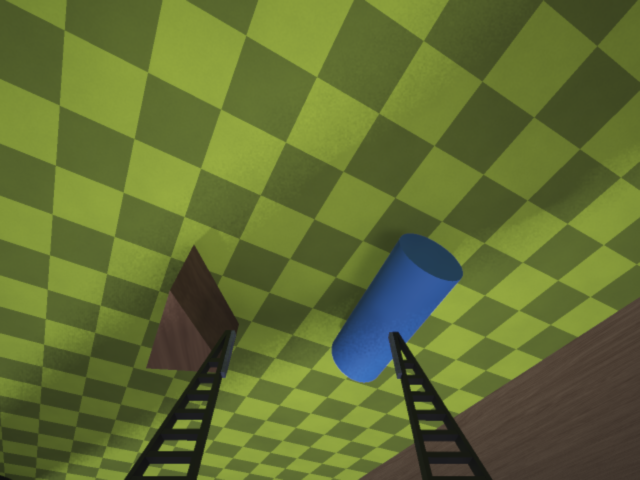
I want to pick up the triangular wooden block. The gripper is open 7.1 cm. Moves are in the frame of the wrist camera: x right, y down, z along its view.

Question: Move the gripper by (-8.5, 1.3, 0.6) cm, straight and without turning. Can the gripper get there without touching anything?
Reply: Yes

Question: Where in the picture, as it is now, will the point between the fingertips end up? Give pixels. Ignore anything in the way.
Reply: (136, 357)
